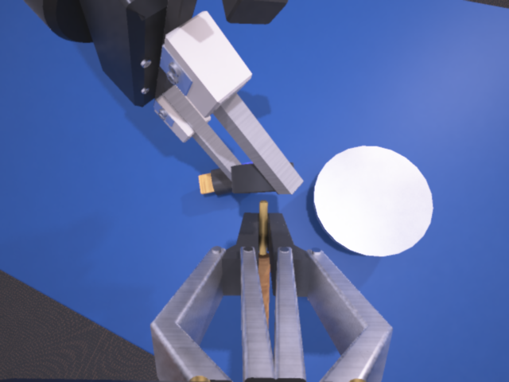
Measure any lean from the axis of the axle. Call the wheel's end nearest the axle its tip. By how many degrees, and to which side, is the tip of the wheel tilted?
4° to the right
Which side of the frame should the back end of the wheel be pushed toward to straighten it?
Right
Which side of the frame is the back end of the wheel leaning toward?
Left
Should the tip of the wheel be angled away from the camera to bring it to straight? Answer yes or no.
yes
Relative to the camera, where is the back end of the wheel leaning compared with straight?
Away from the camera
